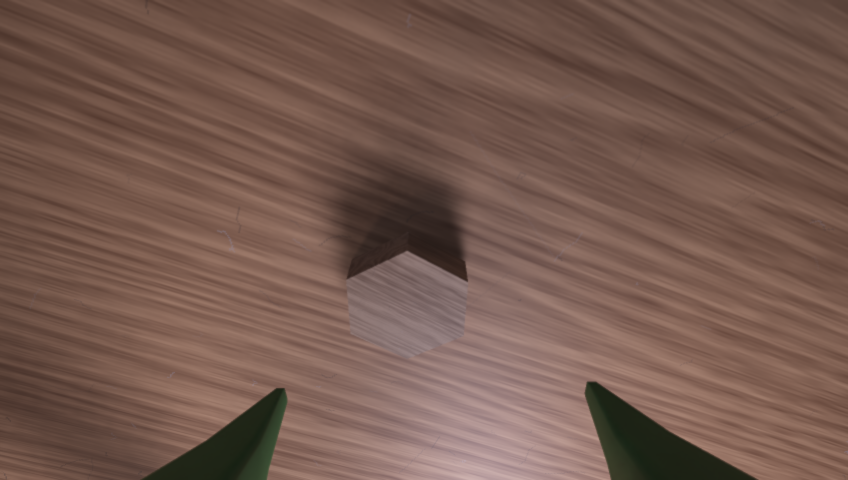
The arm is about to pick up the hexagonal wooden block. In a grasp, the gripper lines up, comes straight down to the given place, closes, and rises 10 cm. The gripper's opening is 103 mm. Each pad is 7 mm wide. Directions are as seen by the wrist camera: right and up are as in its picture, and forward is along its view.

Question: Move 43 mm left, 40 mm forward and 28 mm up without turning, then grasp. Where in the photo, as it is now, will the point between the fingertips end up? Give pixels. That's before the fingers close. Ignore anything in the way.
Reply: (334, 295)

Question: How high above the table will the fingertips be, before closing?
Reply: 6 mm

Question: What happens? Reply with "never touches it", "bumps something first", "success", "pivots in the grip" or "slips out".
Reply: bumps something first

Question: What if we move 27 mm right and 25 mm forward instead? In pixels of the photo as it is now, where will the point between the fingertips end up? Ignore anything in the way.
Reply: (501, 369)

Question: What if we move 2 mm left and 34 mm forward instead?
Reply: (429, 363)

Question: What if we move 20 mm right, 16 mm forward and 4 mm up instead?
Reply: (487, 365)

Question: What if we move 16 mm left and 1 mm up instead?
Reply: (387, 386)

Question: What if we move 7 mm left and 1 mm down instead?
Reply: (415, 392)

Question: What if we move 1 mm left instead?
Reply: (431, 390)

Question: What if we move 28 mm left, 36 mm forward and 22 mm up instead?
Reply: (366, 309)
